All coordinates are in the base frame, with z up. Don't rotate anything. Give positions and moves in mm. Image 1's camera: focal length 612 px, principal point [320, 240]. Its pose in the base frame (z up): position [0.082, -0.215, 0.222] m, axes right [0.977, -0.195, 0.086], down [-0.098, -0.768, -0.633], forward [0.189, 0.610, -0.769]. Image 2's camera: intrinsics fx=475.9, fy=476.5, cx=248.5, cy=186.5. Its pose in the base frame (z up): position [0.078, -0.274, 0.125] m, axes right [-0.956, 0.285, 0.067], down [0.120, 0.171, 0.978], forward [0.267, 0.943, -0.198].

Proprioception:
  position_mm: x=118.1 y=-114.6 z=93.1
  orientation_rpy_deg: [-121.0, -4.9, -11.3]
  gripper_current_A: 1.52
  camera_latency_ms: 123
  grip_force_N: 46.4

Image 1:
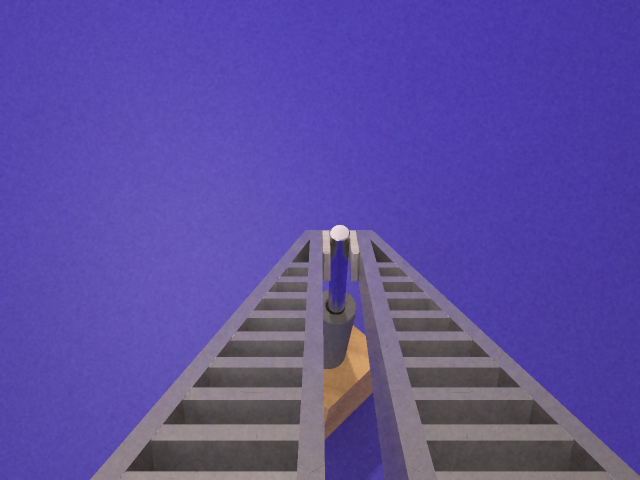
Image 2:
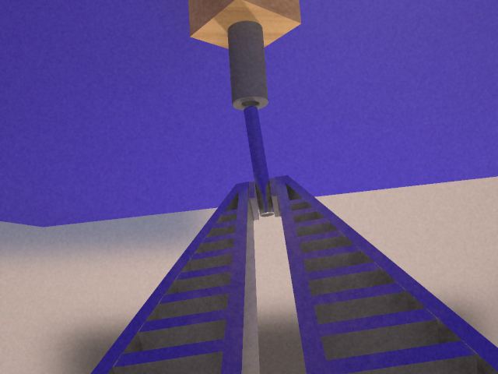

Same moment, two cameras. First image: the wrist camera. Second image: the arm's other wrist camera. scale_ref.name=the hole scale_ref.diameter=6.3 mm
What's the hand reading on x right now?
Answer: 118.1 mm
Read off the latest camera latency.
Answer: 123 ms
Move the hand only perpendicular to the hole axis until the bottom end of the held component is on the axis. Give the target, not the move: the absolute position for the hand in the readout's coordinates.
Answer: x=118.4 y=-113.0 z=93.1
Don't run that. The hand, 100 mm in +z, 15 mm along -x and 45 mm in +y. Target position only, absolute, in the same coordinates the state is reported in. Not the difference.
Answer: x=103.1 y=-69.6 z=193.1
